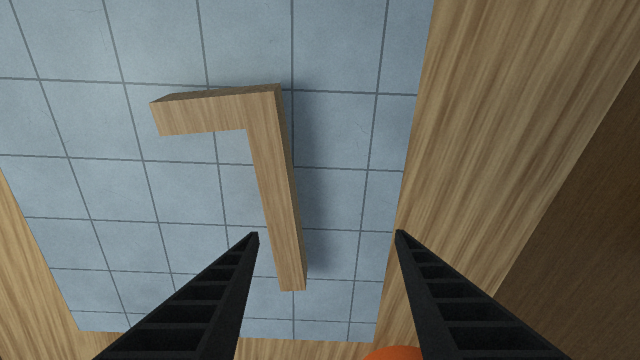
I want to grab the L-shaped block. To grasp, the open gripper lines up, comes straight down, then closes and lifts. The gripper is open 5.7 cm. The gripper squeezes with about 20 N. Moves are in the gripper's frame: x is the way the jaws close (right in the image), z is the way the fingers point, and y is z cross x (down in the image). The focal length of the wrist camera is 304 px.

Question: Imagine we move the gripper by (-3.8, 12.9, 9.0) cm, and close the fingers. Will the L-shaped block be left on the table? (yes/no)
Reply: yes
